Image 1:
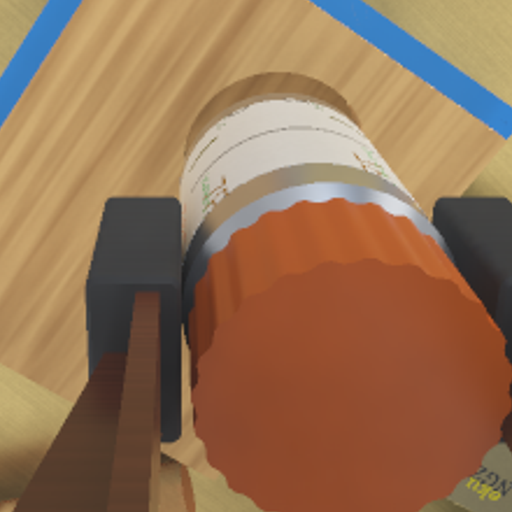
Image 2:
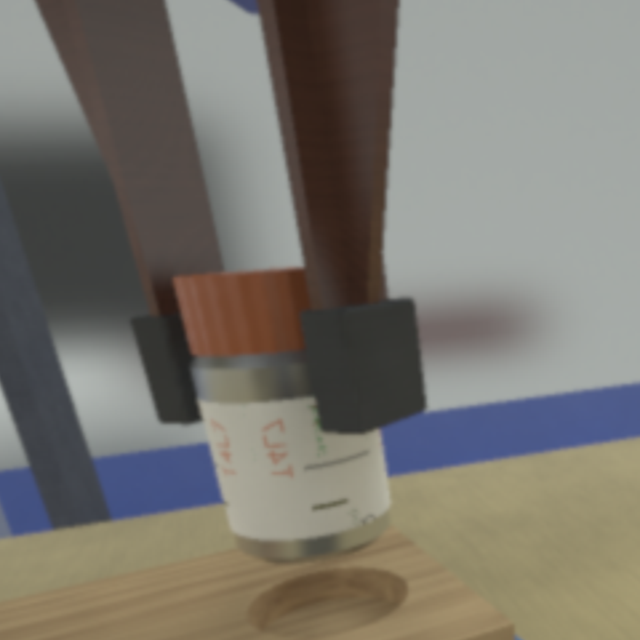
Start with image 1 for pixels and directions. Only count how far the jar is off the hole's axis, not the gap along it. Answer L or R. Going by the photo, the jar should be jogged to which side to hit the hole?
R
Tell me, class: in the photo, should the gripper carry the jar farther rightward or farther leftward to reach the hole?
It should carry it farther rightward.
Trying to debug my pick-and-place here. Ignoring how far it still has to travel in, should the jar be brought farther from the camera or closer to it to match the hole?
Farther
